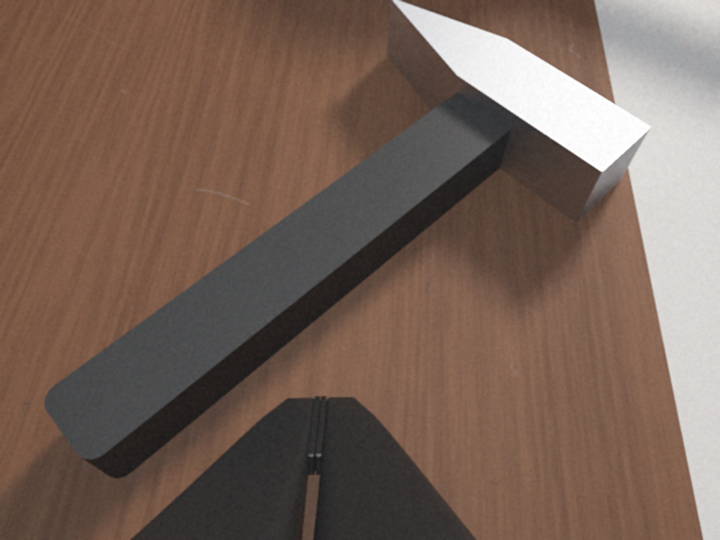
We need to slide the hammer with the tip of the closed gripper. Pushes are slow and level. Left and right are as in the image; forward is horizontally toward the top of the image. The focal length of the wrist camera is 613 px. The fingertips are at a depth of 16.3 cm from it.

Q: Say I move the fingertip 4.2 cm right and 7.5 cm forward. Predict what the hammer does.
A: It slides, and turns clockwise by about 10° (seen from above).

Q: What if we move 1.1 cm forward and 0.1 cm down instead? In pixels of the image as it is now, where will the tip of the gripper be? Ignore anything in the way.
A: (322, 368)
